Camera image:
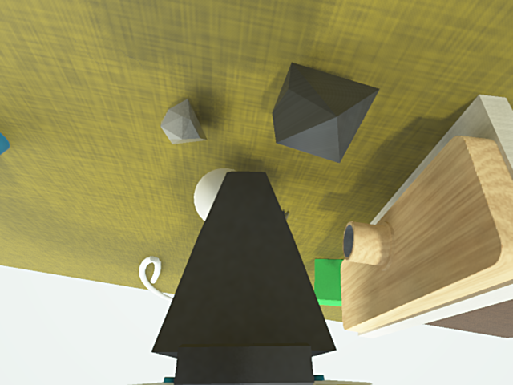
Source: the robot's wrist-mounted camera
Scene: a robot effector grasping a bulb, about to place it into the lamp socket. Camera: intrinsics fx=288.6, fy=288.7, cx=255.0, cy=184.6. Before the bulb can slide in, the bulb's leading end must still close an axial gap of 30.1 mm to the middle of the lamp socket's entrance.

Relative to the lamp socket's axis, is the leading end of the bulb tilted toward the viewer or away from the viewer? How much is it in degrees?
7° toward
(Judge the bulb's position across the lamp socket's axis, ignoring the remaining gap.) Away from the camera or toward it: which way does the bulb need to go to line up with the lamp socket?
away
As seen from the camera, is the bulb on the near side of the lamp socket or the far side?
near
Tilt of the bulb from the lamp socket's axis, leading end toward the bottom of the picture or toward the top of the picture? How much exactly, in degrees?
17° down
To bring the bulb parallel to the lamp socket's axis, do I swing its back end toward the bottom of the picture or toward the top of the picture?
Down
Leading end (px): (284, 224)
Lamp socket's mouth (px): (348, 240)
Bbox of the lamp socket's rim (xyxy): [343, 224, 353, 257]
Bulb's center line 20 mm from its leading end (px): (244, 207)
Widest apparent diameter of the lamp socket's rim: 33 px
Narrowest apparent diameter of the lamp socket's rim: 10 px
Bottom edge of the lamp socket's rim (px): (346, 257)
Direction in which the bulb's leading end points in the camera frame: [0.90, 0.39, -0.19]
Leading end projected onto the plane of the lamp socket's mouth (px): (350, 233)
